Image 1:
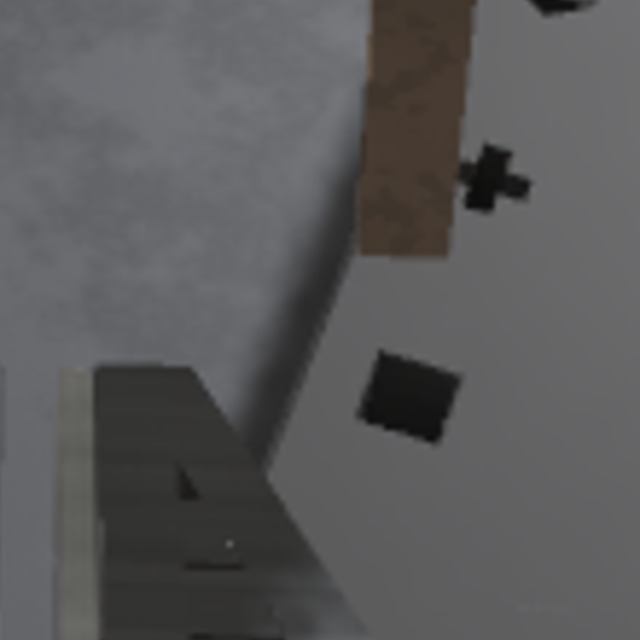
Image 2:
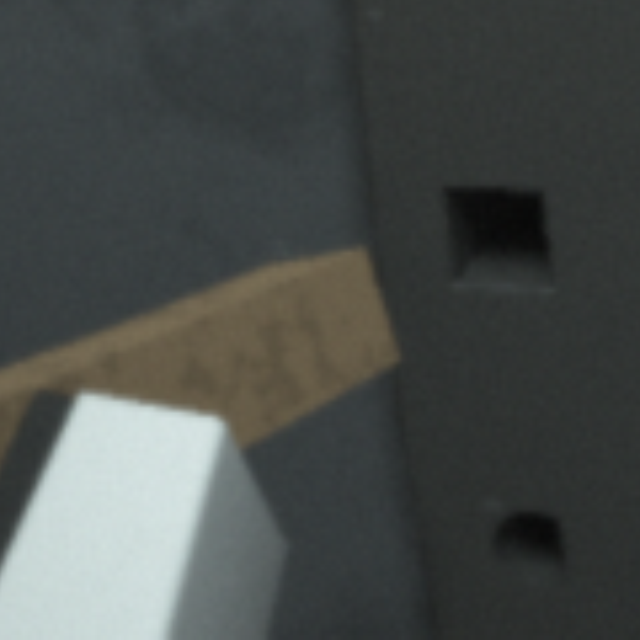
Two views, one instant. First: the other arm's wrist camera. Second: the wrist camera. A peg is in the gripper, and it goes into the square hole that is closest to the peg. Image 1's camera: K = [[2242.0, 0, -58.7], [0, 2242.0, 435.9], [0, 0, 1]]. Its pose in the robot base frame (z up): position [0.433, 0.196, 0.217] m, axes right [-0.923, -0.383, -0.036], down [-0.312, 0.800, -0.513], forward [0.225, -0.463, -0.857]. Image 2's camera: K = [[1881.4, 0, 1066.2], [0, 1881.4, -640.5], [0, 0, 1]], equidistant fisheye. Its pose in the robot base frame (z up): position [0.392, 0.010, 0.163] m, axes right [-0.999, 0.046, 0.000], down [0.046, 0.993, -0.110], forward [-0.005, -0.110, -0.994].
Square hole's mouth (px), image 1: (408, 397)
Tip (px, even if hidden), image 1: (402, 229)
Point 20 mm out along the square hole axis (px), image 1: (437, 289)
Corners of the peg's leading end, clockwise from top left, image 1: (363, 200), (442, 202), (443, 258), (362, 256)
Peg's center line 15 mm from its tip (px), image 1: (412, 113)
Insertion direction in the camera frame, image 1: [0.04, 0.51, 0.86]
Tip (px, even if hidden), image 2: (337, 310)
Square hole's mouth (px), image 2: (497, 239)
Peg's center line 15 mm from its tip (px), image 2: (230, 361)
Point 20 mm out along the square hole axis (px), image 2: (421, 325)
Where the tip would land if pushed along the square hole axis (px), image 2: (439, 209)
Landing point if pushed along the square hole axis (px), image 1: (370, 364)

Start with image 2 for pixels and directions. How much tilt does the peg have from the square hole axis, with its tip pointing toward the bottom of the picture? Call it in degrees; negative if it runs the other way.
6

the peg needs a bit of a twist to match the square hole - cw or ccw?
cw

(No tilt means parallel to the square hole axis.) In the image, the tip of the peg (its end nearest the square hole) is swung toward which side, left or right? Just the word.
right

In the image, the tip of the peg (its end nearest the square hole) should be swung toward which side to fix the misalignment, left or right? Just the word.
left

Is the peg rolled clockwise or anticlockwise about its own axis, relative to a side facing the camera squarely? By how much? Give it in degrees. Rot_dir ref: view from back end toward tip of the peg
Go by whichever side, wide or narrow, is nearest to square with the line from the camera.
Clockwise, 13°

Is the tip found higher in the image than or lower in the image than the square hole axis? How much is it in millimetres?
Higher, 2 mm

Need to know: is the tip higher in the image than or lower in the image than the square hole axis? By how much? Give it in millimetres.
Higher, 2 mm

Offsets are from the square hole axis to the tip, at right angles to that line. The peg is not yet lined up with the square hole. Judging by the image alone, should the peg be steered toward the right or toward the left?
Toward the right

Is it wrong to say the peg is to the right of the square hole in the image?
Yes

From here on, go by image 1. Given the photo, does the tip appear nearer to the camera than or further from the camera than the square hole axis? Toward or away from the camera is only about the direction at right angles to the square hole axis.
Further

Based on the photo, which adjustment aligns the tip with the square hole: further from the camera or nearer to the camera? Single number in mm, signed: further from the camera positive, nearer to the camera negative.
-3
